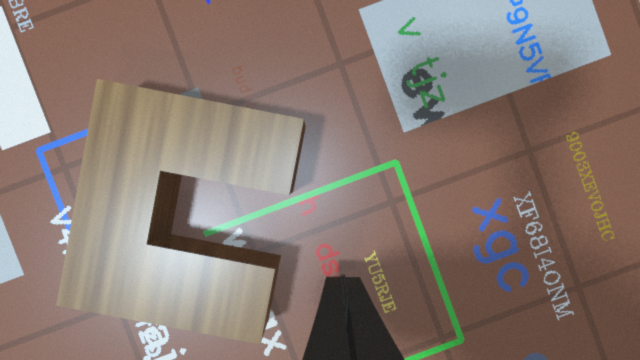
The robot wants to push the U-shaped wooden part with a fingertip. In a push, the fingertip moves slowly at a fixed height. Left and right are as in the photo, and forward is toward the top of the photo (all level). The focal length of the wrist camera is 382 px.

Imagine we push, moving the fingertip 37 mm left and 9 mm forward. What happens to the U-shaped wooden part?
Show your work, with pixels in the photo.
The push goes from [342, 288] to [243, 264].
In the photo, it goes mostly left.
The center of mass is at [181, 207].
The push's line passes below the center of mass.
Pushing left, below the center of mass, turns it clockwise.
Answer: It slides, and turns clockwise by about 10° (seen from above).

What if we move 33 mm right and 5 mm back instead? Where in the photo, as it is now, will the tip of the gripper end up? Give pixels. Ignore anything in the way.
[430, 302]

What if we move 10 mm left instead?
[316, 288]

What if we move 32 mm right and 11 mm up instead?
[435, 297]

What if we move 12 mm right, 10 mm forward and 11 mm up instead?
[379, 268]
